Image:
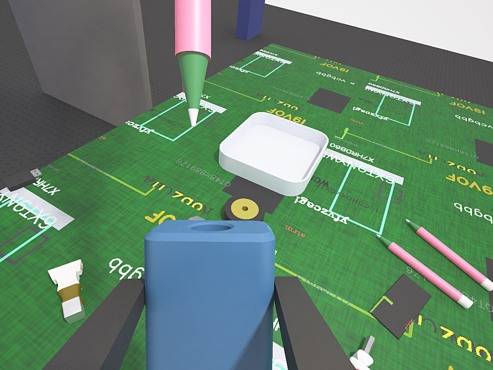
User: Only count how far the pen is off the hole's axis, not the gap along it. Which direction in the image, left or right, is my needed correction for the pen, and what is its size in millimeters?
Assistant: Right, 5 mm

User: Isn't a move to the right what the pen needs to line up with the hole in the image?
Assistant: Yes
